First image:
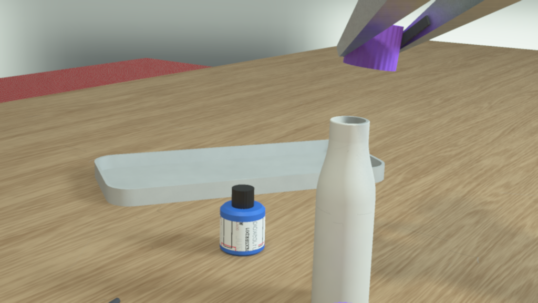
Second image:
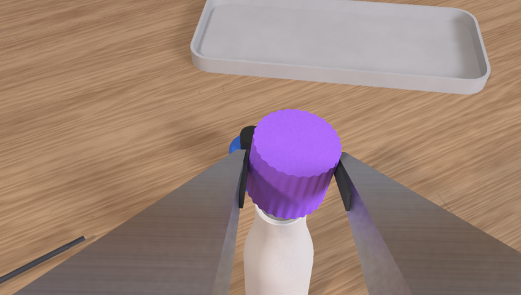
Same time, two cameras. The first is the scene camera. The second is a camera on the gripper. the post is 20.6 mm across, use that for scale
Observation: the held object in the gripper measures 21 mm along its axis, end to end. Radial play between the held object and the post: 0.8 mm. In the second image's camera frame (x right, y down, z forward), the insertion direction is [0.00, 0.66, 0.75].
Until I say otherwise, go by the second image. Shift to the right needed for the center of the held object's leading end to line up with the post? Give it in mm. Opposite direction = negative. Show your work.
Lower end at (285, 184), post at (281, 202)
Gap along the axis ≈ 29.8 mm
Pushed straight on, it lands at (282, 233)
Its miss has a component of 2.9 px to the right
Scale that way ≈ 2.65 px/mm
Offset = 2.9 / 2.65 = 1.1 mm
Answer: -1.1

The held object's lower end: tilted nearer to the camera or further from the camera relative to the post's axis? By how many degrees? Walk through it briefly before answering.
If it were straight, the held object would be seen about 37° from end-on
It's seen about 37° from end-on
Its upper end leans 37 - 37 = 0°
Answer: 0°

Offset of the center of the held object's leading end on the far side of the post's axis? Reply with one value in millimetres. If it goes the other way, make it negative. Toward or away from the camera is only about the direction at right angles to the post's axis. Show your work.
The second image: lower end at (285, 184), post at (281, 202)
The first image: lower end at (369, 66), post at (349, 120)
Let g be the gap along the axis, d the offset away from the second image's camera, and s the offset to the right in the second image
s ≈ 1.1 mm
In the second image it looks 5.8 mm out along the axis: 0.57 g + 0.82 d = 5.8
In the first image it looks 26.7 mm out along the axis: 0.98 g + 0.18 d + 0.11 s = 26.7
Solving: g = 29.6 mm, d = -13.5 mm
Answer: -13.5

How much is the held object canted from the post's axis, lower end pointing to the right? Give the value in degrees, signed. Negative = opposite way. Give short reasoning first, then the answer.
Lower end at (285, 184)
20 mm back along its center line: (296, 144)
If it were straight, that would be at (287, 143)
The difference has a component of 9.0 px to the right
At about 3.43 px/mm, that's 9.0 / 3.43 = 2.6 mm
Its upper end leans asin(2.6 / 20) = 7° that way, so its lower end points to the left
Answer: -7

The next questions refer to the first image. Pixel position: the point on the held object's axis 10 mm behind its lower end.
(372, 46)

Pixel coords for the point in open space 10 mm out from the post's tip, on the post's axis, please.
(350, 101)

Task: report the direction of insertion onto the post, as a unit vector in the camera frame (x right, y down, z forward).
[-0.03, 0.97, 0.26]

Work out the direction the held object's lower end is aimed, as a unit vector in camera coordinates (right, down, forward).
[-0.15, 0.97, 0.21]

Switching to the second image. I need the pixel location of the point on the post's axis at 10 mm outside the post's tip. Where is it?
(282, 186)

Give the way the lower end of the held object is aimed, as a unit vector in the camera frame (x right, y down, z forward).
[-0.13, 0.64, 0.75]

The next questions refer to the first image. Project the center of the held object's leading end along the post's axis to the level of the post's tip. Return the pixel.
(365, 125)

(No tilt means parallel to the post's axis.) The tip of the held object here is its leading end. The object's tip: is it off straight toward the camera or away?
Toward, by 4°.
